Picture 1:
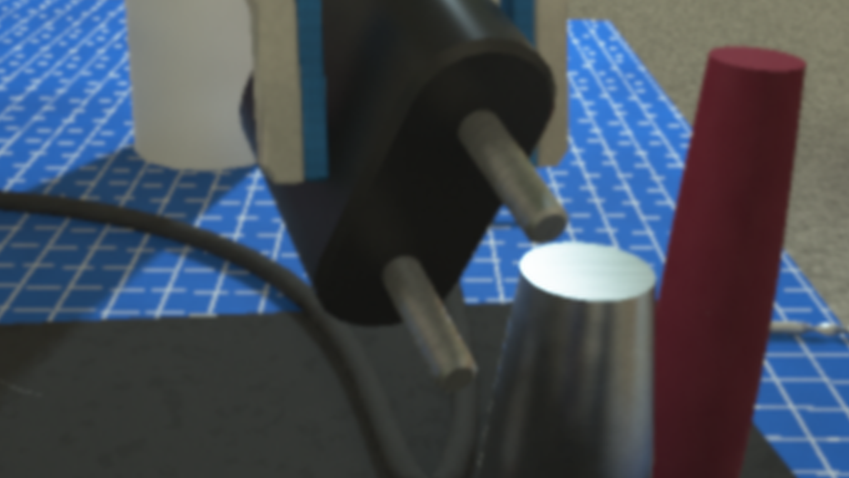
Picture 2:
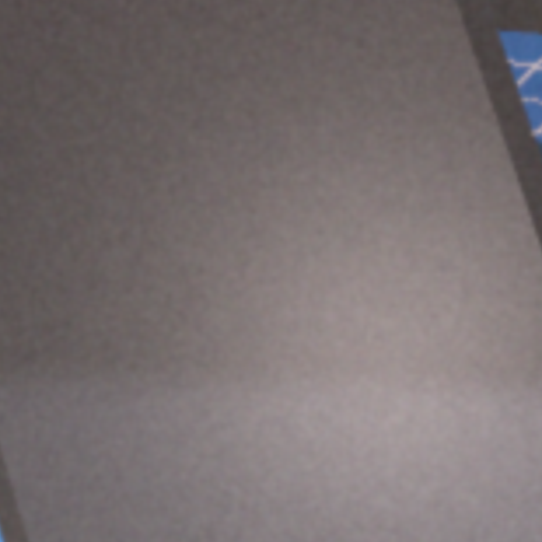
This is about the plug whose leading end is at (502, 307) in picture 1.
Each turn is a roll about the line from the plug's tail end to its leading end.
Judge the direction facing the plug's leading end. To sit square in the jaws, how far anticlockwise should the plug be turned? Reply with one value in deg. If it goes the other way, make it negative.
18
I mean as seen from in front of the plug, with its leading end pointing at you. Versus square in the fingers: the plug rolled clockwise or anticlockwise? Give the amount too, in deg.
18 deg clockwise
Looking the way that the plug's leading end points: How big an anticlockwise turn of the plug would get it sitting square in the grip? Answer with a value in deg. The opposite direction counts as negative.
-18
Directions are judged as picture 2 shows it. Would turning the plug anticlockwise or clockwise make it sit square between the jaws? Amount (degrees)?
18 deg clockwise
